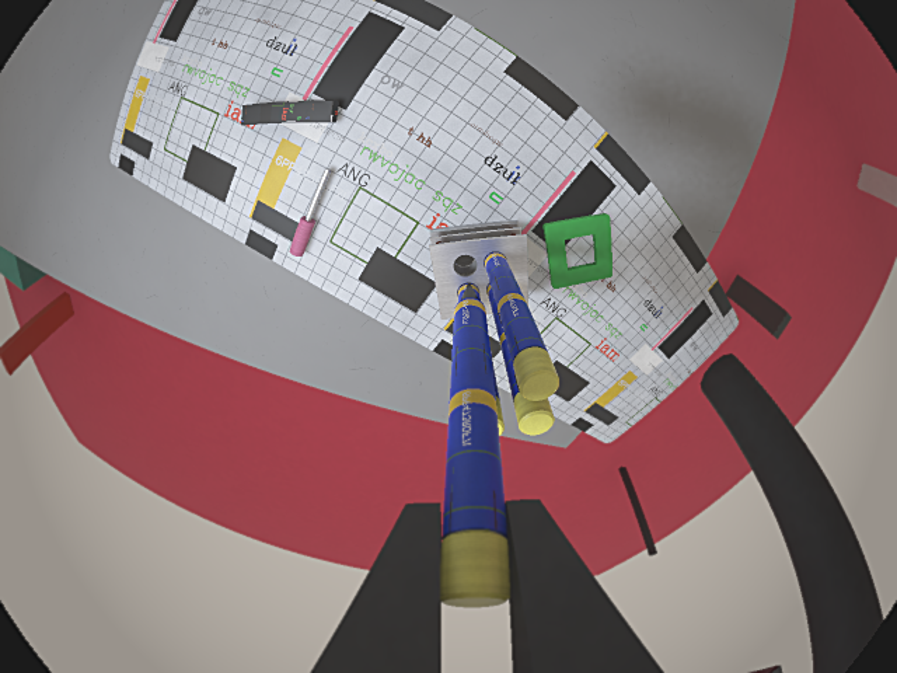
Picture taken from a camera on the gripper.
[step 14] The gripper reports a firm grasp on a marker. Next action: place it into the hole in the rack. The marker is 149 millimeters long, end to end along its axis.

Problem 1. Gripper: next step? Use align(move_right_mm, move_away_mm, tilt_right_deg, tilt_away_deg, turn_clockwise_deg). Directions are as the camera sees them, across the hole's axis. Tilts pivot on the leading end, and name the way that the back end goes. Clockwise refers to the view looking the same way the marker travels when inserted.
align(-0.5, 3.4, 3, 1, 0)
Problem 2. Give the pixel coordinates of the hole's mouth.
[465, 266]
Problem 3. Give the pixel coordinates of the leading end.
[469, 284]
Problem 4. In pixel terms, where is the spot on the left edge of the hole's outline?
[453, 267]
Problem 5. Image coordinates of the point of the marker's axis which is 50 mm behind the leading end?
[470, 333]
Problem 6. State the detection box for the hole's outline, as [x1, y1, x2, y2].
[453, 254, 477, 276]
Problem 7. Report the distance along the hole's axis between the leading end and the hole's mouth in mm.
Can't tell exactly at this size: about 21 to 44 mm. A closer look would settle it.
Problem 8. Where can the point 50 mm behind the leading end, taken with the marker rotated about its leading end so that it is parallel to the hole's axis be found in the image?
[476, 334]
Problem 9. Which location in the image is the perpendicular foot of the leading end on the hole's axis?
[468, 289]
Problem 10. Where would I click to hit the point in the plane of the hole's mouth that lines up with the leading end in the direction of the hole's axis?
[465, 261]
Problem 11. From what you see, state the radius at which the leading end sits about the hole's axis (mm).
3.5 mm
